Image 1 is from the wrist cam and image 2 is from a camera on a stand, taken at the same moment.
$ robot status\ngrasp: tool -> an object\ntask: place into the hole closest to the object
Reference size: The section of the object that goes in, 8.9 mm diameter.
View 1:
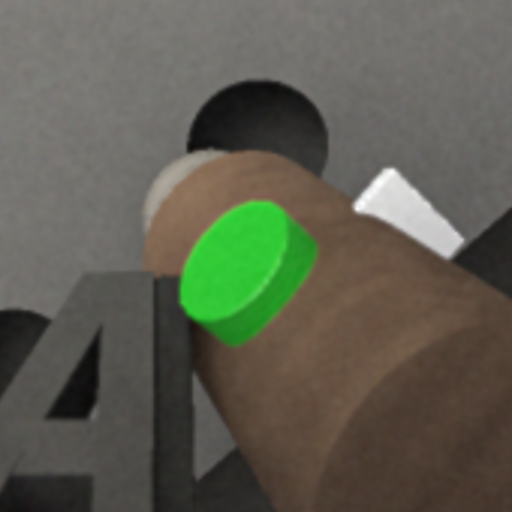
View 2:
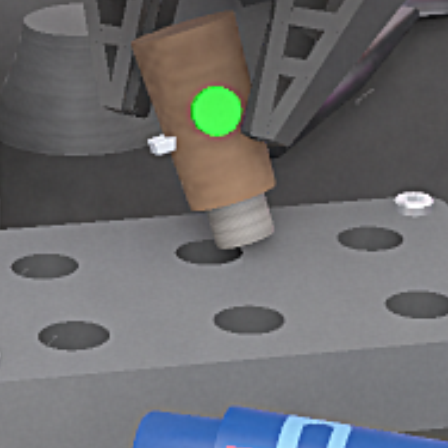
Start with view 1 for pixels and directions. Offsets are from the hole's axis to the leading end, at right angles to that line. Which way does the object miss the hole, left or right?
left
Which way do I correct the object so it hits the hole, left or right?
right
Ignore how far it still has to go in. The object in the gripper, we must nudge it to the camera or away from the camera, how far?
To the camera, 3.3 mm.
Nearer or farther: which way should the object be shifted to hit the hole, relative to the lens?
Nearer
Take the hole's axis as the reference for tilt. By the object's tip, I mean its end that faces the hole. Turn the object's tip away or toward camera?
away
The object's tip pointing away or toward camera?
toward
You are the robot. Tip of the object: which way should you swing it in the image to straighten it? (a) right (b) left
a
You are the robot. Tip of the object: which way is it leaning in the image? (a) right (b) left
b
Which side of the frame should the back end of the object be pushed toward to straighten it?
Left
